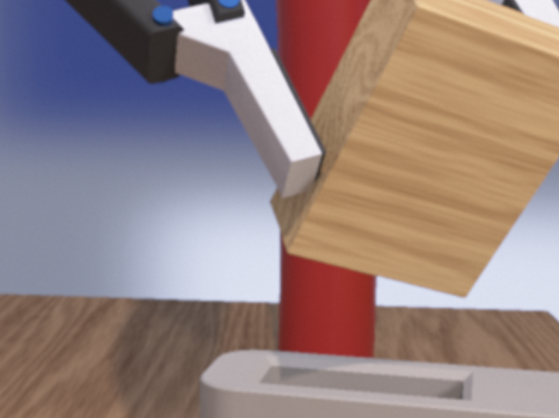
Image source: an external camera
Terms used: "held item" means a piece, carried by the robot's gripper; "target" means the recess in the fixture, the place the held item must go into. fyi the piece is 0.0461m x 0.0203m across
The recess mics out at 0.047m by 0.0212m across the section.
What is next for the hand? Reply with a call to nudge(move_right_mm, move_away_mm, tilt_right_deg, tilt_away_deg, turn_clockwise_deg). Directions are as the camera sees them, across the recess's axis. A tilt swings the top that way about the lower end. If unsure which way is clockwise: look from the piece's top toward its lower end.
nudge(0.0, 0.2, -24, 19, 28)

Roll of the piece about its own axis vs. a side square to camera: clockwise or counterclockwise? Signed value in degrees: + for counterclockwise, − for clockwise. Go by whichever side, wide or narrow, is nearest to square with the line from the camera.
30.9

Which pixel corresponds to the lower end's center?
(366, 251)

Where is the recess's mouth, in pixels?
(361, 376)

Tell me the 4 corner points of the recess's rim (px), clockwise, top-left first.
(271, 357), (464, 372), (462, 397), (254, 380)

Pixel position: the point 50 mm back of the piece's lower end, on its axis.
(476, 62)

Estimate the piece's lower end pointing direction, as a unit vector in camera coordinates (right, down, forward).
[-0.37, 0.77, 0.53]

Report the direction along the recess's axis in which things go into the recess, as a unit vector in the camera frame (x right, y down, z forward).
[-0.01, 0.98, 0.20]

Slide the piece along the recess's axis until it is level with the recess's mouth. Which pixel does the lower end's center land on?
(361, 376)
